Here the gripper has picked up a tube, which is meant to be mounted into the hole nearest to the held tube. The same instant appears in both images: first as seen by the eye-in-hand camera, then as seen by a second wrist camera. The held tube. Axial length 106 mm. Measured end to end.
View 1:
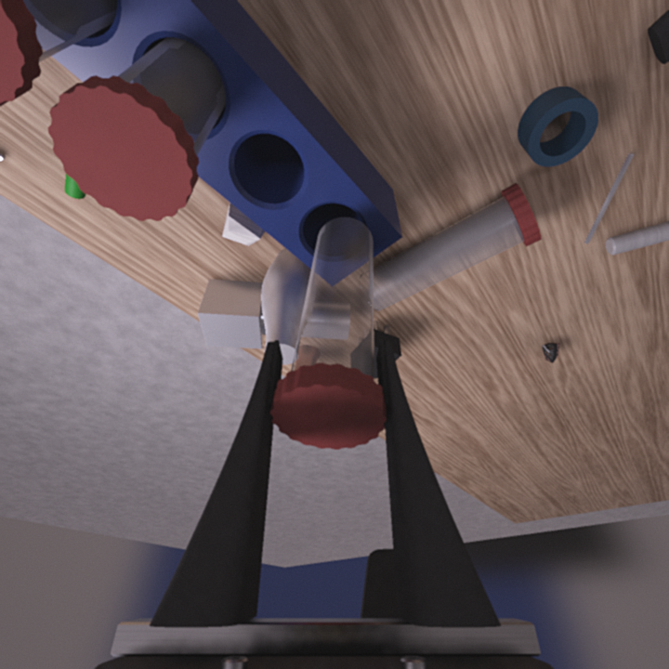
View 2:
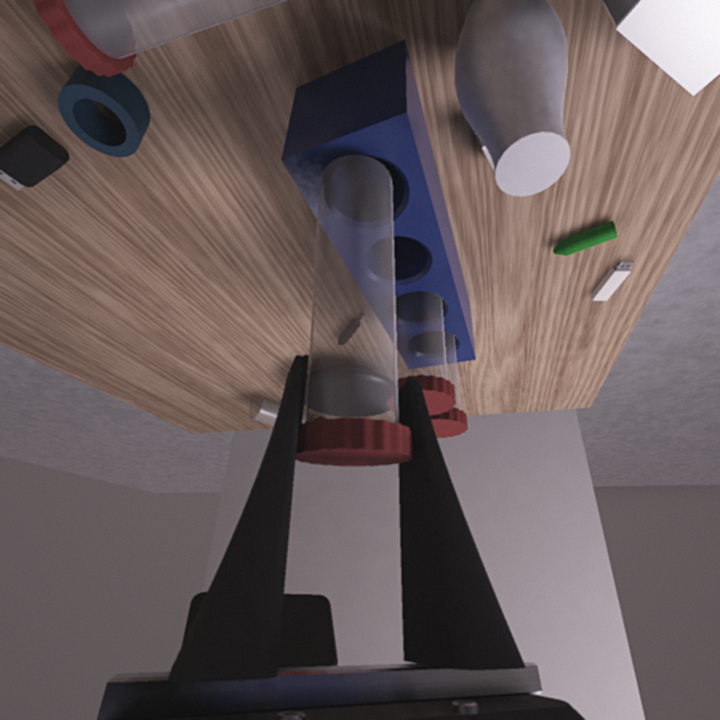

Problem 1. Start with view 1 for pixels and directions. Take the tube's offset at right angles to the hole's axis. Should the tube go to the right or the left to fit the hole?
It should go to the left.

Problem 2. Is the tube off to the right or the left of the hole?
It's off to the right.

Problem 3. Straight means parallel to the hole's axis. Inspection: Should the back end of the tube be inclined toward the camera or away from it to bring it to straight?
The back end should be inclined 5° away from the camera.

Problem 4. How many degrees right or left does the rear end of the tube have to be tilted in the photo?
4° right.

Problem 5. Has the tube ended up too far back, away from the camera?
Yes

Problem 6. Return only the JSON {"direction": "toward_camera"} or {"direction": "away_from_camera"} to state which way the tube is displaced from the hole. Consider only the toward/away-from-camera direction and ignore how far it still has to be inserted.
{"direction": "away_from_camera"}
